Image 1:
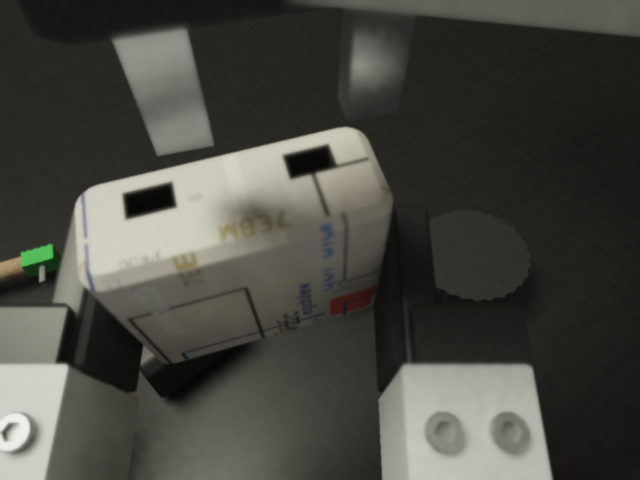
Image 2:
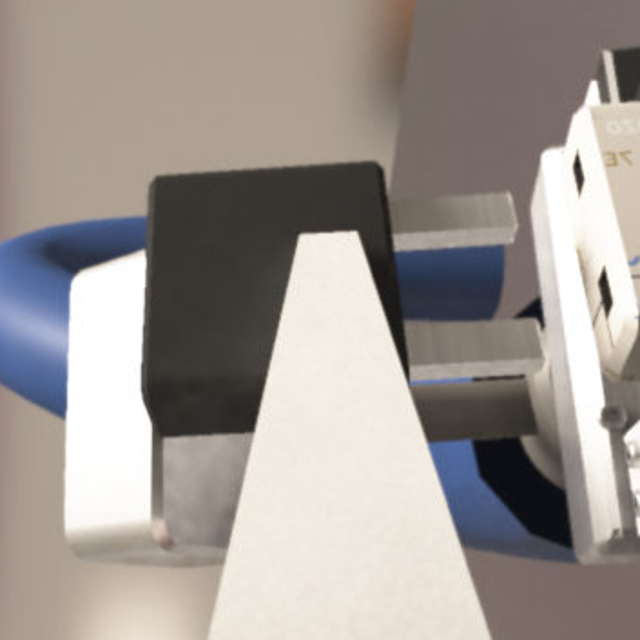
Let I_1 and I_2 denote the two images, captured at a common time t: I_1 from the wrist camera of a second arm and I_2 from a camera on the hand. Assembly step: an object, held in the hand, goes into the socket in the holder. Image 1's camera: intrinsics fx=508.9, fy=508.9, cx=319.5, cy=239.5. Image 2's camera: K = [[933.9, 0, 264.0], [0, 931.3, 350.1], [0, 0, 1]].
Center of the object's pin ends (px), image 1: (278, 123)
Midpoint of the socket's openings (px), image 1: (231, 180)
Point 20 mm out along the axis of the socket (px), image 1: (196, 60)
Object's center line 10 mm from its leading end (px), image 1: (272, 53)
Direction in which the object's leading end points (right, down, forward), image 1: [-0.01, 0.52, 0.85]
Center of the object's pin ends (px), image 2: (525, 278)
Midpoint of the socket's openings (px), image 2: (591, 230)
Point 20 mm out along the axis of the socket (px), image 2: (448, 236)
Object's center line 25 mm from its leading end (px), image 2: (346, 290)
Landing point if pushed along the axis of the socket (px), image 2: (598, 276)
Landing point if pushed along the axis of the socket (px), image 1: (285, 175)
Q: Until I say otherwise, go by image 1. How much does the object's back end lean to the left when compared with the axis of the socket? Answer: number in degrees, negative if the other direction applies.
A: -2.4
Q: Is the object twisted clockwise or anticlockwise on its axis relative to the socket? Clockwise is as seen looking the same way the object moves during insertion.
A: Clockwise
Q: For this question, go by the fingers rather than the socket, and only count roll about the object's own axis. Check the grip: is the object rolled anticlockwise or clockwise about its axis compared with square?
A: Clockwise
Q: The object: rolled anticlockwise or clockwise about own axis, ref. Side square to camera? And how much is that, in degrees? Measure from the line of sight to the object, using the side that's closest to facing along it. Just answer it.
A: Anticlockwise, 8.8 degrees
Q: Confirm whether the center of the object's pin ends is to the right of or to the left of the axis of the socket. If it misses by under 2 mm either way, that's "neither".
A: Right
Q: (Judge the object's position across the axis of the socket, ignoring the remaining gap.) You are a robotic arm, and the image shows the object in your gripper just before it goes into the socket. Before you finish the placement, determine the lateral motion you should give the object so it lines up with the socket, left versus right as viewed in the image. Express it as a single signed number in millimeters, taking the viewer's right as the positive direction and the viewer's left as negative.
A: -7.3 mm
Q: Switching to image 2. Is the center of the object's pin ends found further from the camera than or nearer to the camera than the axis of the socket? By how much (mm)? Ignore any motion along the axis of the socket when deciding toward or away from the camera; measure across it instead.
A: Nearer, 3.5 mm
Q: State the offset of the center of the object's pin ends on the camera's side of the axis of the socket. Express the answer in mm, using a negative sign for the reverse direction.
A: 3.5
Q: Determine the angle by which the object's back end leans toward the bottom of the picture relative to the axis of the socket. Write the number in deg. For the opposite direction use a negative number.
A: 1.3
